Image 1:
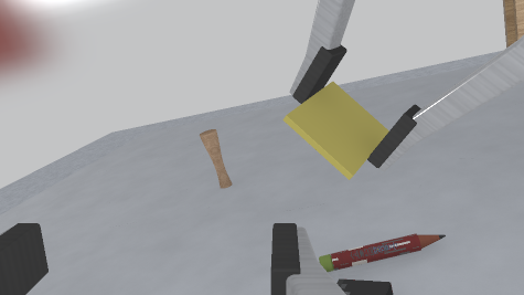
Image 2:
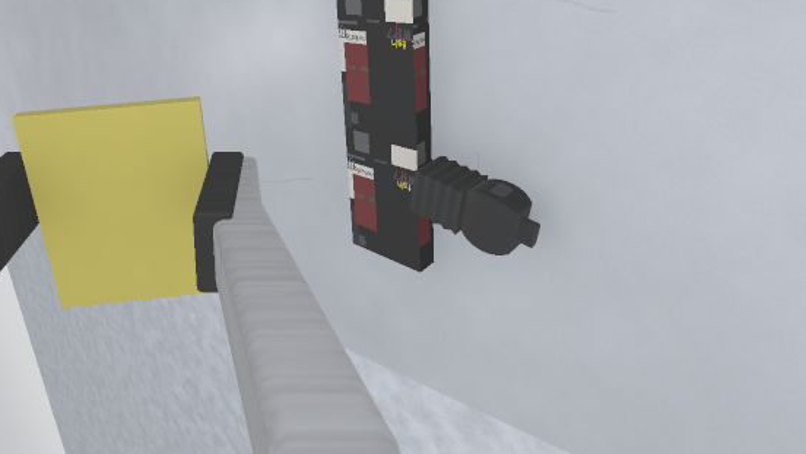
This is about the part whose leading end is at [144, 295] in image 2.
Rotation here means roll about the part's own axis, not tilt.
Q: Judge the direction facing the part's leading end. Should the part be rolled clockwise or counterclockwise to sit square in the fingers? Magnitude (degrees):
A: Counterclockwise, 4°
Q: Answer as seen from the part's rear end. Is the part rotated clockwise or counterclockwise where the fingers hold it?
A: Counterclockwise
